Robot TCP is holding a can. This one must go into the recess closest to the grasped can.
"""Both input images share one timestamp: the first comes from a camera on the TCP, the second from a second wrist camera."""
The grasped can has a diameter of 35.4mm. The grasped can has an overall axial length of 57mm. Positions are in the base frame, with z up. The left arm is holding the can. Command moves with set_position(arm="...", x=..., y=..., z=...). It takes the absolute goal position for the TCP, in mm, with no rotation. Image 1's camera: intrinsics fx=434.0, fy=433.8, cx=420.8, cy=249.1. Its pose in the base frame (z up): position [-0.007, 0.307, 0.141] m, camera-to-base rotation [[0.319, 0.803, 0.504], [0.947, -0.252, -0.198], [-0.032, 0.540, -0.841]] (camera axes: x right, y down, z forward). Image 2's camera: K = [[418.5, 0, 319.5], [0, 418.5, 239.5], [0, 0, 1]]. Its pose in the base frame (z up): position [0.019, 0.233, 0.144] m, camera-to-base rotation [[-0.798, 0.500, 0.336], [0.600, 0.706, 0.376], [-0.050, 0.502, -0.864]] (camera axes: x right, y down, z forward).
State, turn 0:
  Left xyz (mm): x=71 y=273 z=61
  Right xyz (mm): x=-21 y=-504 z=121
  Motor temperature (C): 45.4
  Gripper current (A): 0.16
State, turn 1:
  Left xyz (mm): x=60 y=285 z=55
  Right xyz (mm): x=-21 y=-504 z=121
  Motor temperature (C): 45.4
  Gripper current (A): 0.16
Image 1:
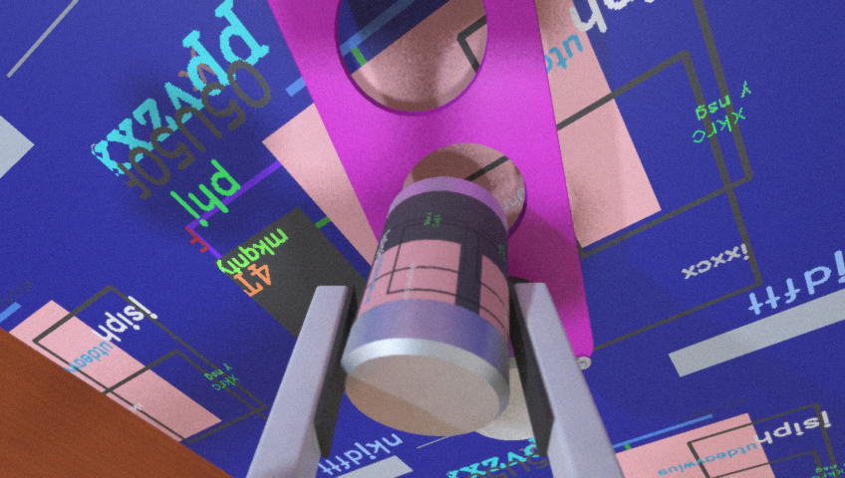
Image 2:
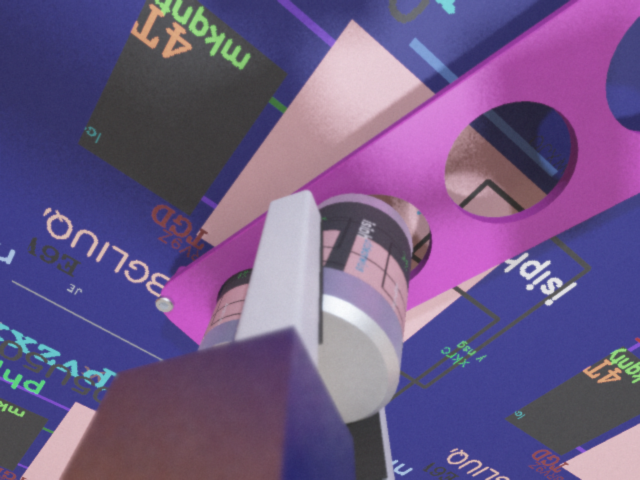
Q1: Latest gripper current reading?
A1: 0.16 A
